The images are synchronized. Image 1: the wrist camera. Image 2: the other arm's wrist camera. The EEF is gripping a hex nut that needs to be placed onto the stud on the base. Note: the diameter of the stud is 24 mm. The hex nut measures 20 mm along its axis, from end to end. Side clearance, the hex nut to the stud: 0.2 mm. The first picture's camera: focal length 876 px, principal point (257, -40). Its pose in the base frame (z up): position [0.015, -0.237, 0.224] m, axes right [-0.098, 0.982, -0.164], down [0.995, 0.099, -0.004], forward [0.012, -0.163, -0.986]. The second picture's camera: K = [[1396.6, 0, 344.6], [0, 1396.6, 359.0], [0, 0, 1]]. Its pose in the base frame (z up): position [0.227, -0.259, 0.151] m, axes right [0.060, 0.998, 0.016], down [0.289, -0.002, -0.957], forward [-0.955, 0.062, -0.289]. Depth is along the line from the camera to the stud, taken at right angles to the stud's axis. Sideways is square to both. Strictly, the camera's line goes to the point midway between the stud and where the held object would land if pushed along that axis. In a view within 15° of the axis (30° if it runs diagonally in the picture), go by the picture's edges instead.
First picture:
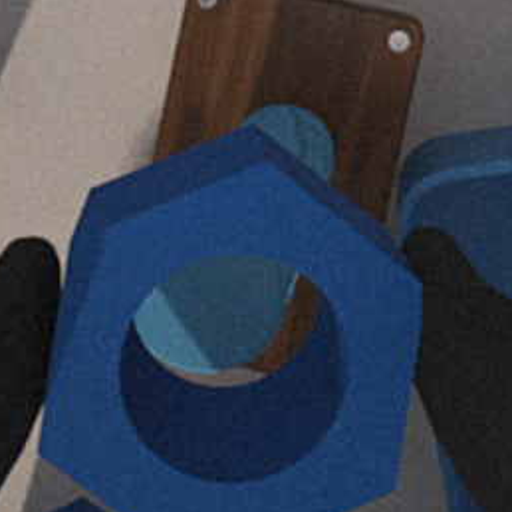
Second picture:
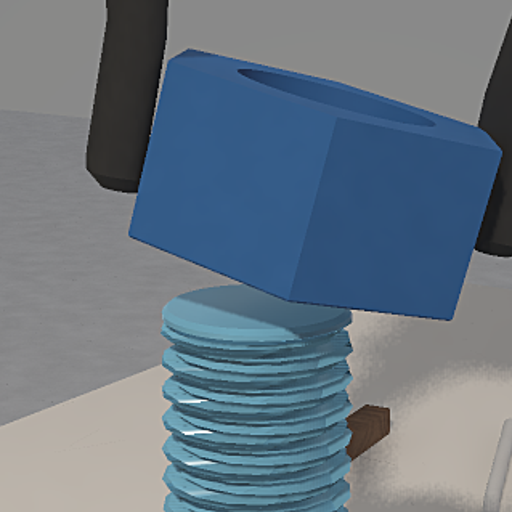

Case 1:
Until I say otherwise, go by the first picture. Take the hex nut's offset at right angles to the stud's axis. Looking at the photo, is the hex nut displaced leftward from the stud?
No

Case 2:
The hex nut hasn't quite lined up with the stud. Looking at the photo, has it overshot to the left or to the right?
It has overshot to the right.

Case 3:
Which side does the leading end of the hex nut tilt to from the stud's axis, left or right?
Left

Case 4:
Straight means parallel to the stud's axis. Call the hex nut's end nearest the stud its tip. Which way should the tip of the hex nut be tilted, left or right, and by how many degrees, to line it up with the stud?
Right, 13 degrees

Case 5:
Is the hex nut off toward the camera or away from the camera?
toward the camera

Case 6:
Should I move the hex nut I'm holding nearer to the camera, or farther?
I should move it farther.
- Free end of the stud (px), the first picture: (199, 289)
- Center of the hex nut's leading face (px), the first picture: (226, 292)
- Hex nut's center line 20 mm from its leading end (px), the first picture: (234, 367)
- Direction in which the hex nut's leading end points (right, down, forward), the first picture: [-0.08, -0.02, 1.00]
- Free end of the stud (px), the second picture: (256, 305)
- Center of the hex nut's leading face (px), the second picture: (293, 260)
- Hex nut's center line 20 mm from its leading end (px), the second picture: (336, 100)
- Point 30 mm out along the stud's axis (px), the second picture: (256, 53)
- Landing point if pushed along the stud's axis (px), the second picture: (293, 300)
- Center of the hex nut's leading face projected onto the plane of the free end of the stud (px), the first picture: (233, 278)
